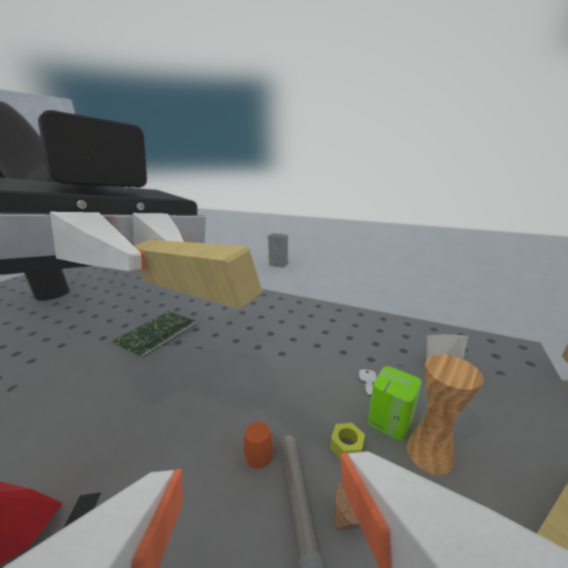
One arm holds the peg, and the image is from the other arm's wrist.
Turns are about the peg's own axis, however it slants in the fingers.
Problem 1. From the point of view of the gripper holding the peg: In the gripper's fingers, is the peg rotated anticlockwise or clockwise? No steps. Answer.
Clockwise

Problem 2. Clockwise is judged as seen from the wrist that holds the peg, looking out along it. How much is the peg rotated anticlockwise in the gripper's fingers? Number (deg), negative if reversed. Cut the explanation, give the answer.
-19
